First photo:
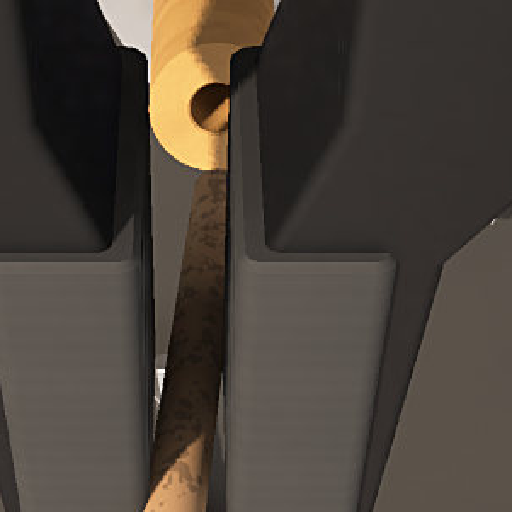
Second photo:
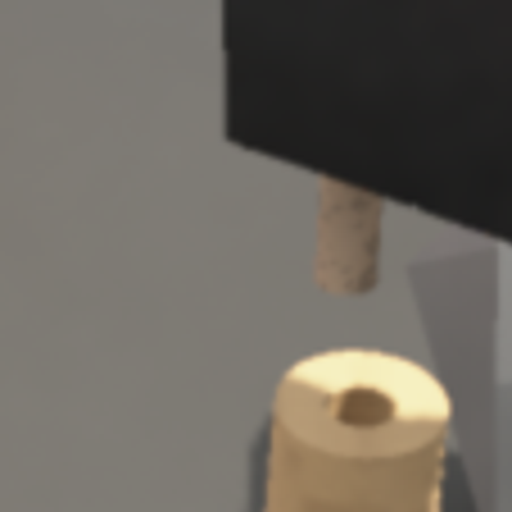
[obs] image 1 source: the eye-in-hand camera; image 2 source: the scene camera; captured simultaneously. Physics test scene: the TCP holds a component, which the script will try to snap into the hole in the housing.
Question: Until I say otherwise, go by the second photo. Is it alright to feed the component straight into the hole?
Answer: No. Tilt the component's rear end 7 deg toward the viewer, pivoting on its tip. Shift the component 2.1 mm to the right and 0.9 mm toward the viewer. Then guide it straight in.

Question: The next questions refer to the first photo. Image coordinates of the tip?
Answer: [219, 190]

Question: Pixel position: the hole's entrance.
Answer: [216, 109]

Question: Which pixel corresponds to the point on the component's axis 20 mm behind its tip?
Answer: [199, 333]

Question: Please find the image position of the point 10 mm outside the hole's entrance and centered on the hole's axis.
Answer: [217, 162]

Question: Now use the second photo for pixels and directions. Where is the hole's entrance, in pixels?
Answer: [361, 404]

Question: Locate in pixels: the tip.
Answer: [346, 280]

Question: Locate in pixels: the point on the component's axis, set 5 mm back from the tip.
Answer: [349, 223]

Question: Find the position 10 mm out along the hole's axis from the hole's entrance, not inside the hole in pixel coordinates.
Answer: [371, 302]

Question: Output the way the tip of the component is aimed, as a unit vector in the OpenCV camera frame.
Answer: [0.05, 0.85, 0.53]

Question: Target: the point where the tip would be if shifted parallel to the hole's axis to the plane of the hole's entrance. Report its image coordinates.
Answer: [335, 395]

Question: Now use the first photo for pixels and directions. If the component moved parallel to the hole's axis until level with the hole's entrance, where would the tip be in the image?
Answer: [217, 130]
